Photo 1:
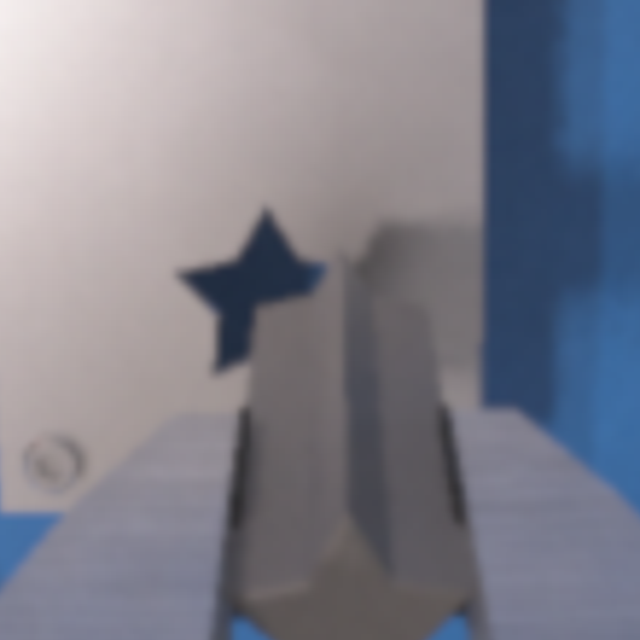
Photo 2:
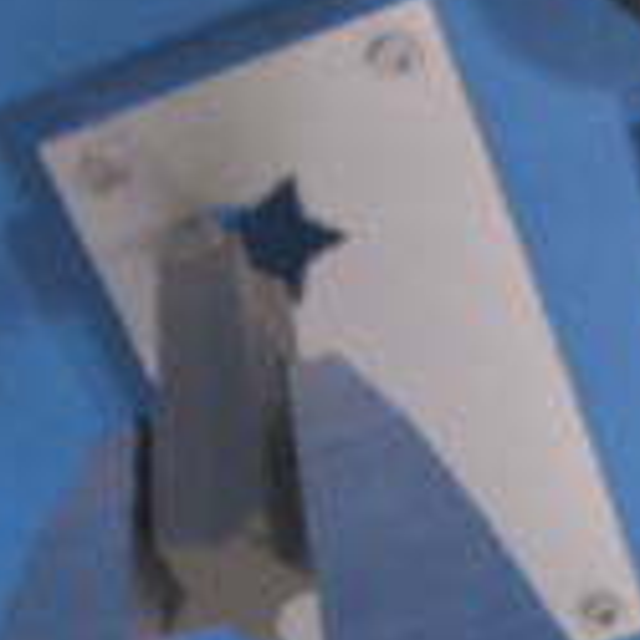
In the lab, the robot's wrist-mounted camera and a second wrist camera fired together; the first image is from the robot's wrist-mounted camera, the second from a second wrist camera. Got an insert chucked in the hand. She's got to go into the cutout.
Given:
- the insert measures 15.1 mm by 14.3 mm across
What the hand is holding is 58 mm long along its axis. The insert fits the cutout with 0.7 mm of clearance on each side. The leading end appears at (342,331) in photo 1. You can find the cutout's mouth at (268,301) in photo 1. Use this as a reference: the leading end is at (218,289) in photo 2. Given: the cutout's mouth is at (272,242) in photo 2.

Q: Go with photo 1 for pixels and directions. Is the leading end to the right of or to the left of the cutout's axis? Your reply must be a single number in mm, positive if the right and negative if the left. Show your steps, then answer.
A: Leading end at (342,331), cutout at (268,301)
Gap along the axis ≈ 7.9 mm
Pushed straight in, it lands at (342,304)
Its miss has a component of 73.6 px to the right
Scale that way ≈ 10.77 px/mm
Offset = 73.6 / 10.77 = 6.8 mm
Answer: 6.8
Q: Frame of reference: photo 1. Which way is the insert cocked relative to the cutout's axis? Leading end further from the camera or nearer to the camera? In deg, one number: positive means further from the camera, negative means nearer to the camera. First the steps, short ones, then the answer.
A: If it were straight, the insert would be seen about 18° from end-on
It's seen about 18° from end-on
Its rear end leans 18 - 18 = 0°
Answer: 0
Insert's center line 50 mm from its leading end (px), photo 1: (348,577)
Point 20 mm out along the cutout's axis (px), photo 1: (260,374)
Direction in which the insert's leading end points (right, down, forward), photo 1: [-0.10, -0.20, 0.97]
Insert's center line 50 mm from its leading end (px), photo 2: (234,534)
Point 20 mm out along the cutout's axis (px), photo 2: (283,317)
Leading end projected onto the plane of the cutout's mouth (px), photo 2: (216,261)
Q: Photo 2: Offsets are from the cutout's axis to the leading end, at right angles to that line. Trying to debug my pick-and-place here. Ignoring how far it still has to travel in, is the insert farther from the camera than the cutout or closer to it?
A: Farther
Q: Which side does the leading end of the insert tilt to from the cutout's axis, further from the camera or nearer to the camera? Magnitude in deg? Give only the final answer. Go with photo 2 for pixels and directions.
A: 0°
